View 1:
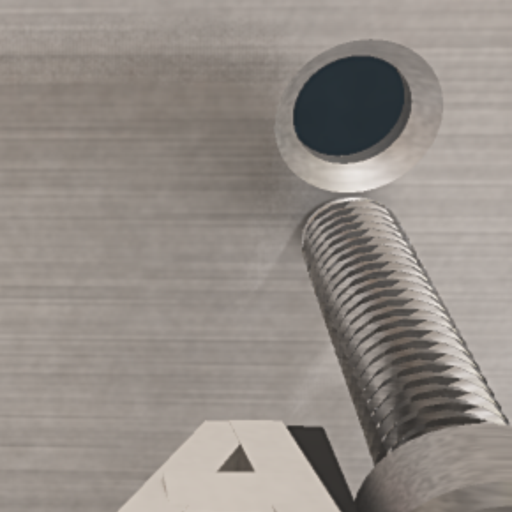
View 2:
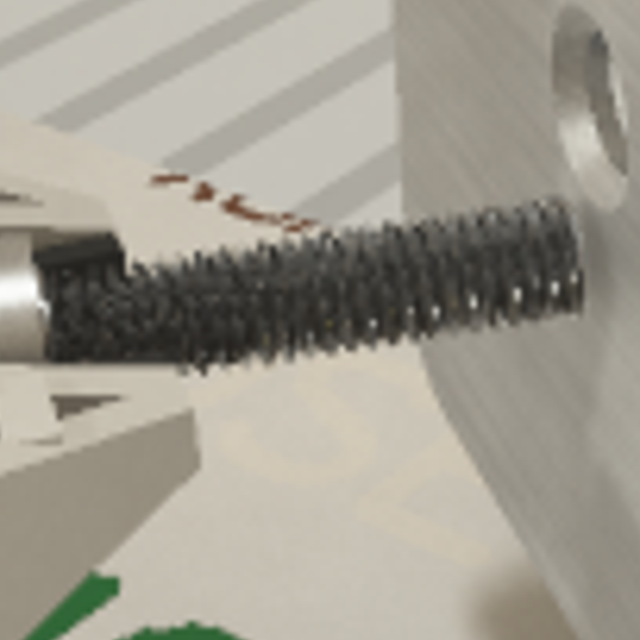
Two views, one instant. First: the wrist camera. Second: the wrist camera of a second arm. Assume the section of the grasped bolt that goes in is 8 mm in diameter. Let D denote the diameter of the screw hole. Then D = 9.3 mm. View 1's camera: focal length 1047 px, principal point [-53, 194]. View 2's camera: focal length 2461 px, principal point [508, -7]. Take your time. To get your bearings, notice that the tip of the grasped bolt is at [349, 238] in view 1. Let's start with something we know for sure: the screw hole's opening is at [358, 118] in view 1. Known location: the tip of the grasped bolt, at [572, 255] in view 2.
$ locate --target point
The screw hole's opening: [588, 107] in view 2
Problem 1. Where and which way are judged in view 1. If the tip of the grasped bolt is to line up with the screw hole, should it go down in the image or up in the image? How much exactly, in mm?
Up, 9.9 mm
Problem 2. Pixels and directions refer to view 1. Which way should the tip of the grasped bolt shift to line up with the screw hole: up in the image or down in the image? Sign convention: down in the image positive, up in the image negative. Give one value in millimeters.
-9.9
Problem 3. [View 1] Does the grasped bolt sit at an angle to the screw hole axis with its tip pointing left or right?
Right
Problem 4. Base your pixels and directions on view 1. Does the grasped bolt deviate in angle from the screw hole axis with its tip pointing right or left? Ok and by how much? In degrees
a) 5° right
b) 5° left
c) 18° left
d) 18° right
a
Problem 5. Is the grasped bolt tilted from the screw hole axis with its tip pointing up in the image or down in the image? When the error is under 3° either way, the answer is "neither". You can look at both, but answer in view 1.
neither
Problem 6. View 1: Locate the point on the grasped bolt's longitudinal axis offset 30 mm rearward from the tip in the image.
[457, 483]
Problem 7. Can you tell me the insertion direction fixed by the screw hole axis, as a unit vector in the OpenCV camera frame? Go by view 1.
[0.05, -0.42, 0.90]
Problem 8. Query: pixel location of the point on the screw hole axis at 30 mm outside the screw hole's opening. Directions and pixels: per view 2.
[100, 198]
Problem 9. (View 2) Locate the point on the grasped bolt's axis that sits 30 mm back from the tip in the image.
[88, 329]
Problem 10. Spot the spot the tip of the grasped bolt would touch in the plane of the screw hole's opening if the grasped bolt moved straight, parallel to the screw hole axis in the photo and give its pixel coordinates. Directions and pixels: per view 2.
[592, 251]
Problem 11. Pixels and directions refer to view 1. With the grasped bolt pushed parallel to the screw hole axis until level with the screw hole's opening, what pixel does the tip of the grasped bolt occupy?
[344, 230]
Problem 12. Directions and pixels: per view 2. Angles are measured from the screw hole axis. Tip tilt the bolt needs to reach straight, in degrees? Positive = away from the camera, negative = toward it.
+5°
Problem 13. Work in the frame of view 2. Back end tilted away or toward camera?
away
